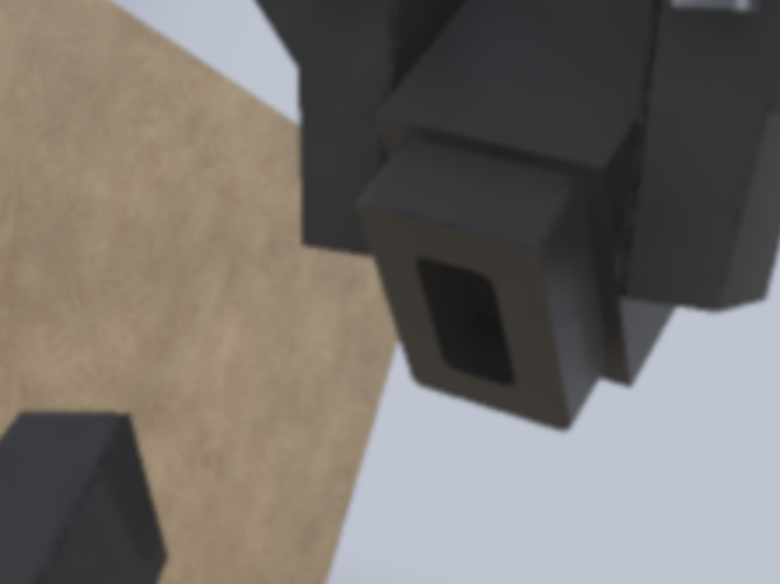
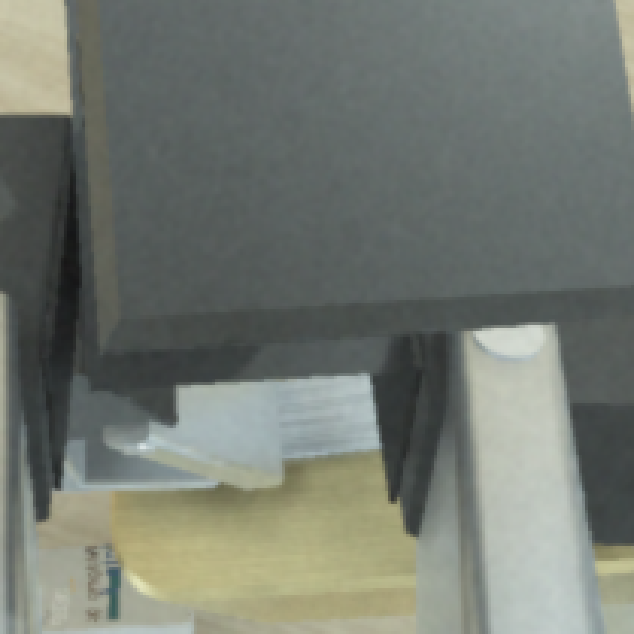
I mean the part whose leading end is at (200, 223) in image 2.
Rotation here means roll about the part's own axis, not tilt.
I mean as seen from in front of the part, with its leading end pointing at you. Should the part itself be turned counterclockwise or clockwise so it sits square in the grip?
counterclockwise

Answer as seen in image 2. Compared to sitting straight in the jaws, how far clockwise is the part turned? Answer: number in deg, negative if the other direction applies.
-5

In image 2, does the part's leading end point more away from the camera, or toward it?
away

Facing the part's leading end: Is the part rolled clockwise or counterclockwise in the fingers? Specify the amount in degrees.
clockwise, 5°
